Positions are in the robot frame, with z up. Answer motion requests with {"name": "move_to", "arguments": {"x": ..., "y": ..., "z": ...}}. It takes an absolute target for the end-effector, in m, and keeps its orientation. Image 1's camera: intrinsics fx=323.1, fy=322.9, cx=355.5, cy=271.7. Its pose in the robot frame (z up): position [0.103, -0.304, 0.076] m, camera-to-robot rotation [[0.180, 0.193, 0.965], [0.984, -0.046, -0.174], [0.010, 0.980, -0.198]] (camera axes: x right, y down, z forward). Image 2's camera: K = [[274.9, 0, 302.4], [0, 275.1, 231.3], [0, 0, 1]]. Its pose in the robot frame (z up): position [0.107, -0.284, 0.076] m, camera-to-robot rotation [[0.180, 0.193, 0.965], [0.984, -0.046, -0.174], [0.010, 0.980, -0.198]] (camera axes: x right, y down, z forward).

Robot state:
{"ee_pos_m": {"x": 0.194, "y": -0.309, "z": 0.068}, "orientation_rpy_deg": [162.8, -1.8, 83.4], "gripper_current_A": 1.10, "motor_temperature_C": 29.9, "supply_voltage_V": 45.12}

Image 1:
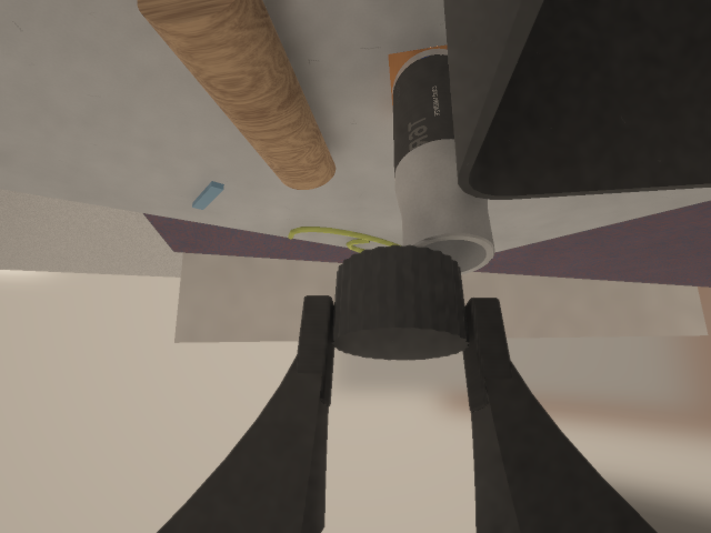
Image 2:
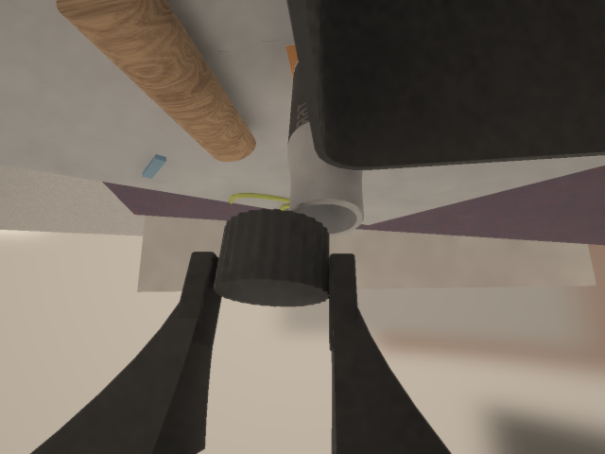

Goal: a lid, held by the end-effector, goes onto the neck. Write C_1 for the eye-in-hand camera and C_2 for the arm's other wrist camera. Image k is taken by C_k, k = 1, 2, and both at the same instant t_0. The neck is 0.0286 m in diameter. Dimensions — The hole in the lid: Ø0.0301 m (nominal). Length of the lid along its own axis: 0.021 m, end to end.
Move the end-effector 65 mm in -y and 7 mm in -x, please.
{"name": "move_to", "arguments": {"x": 0.187, "y": -0.374, "z": 0.068}}
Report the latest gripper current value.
1.10 A
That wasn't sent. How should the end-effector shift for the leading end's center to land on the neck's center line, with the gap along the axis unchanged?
{"name": "move_to", "arguments": {"x": 0.202, "y": -0.293, "z": 0.070}}
